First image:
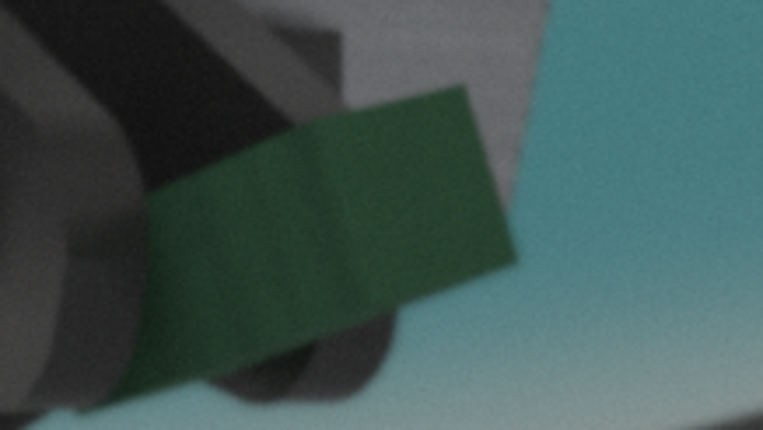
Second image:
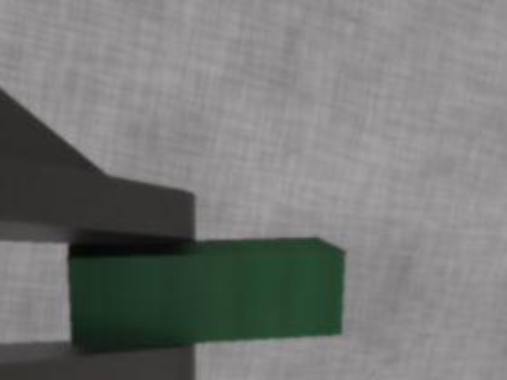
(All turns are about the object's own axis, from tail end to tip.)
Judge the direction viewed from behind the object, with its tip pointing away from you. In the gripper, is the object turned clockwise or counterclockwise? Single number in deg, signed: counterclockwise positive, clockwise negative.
-13
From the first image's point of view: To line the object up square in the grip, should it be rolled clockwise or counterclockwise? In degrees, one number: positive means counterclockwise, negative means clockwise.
-13
